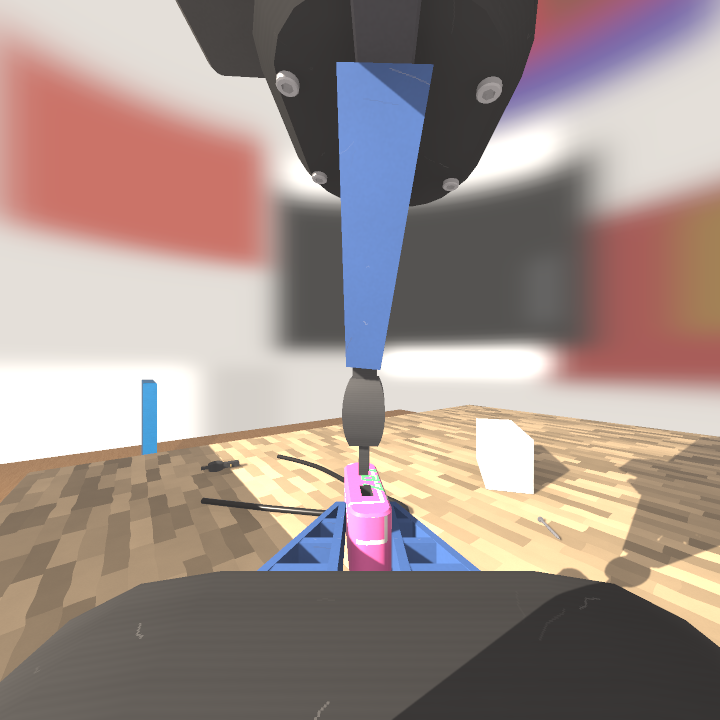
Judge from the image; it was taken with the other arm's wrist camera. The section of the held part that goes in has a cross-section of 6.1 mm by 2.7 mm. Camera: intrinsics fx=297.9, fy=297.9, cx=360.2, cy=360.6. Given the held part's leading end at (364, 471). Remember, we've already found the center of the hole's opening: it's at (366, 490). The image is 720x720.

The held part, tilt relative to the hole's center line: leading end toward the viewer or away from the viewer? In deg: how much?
Away, 1.2°
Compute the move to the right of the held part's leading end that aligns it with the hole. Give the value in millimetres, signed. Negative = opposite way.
0.6
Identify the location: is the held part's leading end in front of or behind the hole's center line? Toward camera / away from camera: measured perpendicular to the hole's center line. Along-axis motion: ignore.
In front
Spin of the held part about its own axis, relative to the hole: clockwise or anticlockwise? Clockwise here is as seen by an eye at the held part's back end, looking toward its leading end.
Clockwise
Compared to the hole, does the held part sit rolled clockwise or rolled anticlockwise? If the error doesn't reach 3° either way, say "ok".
Clockwise
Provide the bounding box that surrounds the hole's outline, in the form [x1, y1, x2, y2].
[359, 484, 373, 496]
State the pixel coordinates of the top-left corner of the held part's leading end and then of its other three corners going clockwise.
(360, 466), (369, 466), (368, 475), (358, 475)
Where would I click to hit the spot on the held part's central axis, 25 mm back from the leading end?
(365, 382)
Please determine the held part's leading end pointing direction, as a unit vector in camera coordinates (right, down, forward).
[-0.01, 1.00, 0.05]
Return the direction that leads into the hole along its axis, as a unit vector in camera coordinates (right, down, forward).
[0.00, 1.00, 0.03]
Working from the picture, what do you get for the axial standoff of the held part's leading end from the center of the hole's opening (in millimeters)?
6.0 mm
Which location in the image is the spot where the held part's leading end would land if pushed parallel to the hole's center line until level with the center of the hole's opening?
(364, 492)
